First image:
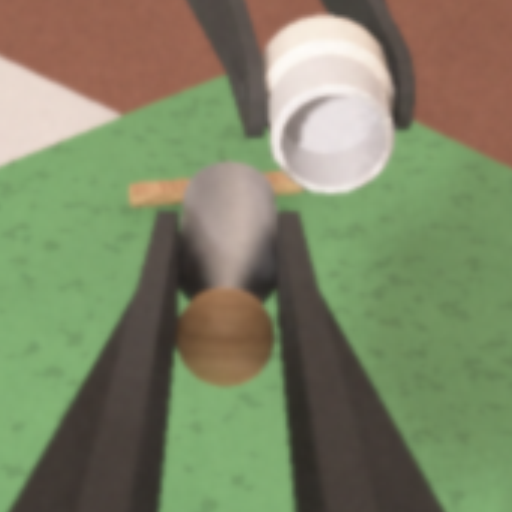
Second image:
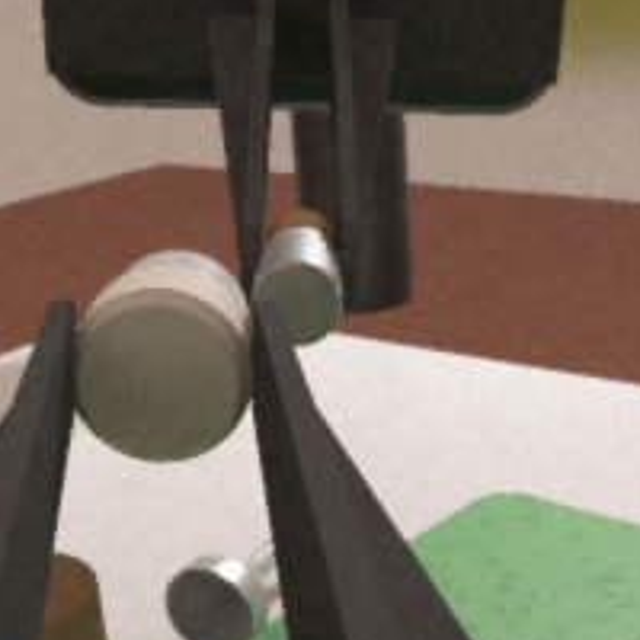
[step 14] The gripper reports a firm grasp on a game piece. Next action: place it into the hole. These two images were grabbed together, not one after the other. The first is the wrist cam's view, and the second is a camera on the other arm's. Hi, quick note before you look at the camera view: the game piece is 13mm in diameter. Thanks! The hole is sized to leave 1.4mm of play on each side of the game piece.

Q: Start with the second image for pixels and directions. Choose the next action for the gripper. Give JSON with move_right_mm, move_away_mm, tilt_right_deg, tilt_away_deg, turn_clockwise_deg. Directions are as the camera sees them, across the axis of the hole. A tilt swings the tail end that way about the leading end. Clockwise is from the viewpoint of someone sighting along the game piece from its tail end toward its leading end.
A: {"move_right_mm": -15.6, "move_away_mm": 0.2, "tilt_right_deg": -1, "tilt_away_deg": 2, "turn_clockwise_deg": 0}
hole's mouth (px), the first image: (333, 141)
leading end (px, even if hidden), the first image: (229, 200)
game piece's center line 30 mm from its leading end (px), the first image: (225, 329)
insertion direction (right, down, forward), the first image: [0.01, -0.49, 0.87]
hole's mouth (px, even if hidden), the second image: (178, 317)
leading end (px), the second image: (296, 305)
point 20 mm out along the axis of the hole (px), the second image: (191, 276)
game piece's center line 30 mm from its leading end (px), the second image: (300, 246)
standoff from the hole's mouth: 13.4 mm
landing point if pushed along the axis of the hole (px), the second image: (295, 335)
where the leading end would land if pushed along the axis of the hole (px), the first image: (229, 153)
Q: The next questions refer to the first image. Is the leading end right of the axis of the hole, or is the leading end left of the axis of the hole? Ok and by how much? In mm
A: left, 15.5 mm
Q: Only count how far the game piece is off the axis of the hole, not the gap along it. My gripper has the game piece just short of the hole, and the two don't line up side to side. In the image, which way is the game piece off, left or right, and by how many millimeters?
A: Left, 15.5 mm
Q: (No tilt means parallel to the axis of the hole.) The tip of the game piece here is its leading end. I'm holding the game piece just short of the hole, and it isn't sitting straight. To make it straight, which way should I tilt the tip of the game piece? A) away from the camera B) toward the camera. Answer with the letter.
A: B
